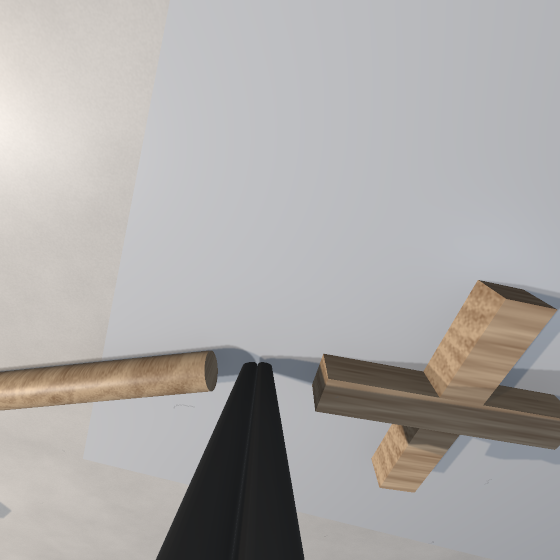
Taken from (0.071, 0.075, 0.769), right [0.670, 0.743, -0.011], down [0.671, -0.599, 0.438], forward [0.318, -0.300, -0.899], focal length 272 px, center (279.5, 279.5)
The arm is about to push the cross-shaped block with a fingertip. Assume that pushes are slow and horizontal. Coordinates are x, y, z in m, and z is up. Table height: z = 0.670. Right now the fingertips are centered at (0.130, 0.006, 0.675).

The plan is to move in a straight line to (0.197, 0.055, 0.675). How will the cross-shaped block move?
It slides along with almost no turn.

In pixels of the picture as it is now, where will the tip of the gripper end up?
(426, 396)

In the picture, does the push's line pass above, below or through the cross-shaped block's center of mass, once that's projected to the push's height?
Through it
